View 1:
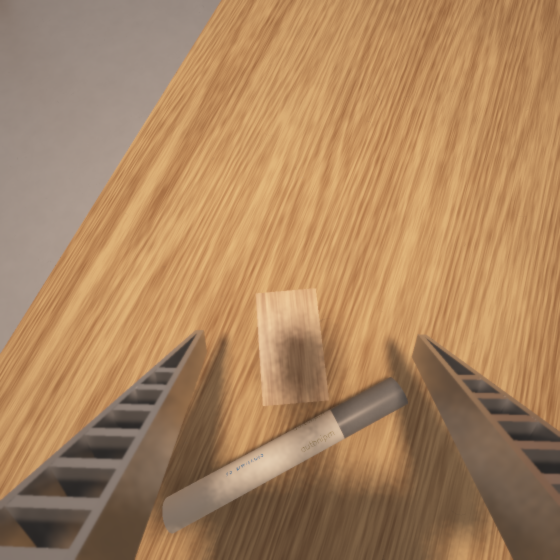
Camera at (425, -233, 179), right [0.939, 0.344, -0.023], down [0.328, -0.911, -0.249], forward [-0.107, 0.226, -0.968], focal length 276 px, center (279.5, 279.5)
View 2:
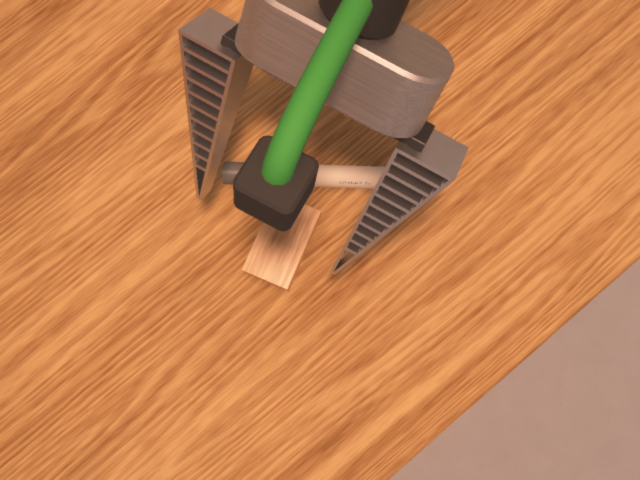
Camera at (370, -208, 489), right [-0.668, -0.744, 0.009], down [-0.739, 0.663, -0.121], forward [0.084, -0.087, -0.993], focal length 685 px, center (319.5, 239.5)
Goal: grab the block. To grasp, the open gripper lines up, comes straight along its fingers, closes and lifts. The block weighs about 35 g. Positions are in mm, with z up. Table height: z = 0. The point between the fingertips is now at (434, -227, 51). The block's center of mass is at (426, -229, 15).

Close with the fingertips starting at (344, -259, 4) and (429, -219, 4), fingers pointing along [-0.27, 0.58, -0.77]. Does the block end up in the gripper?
No.
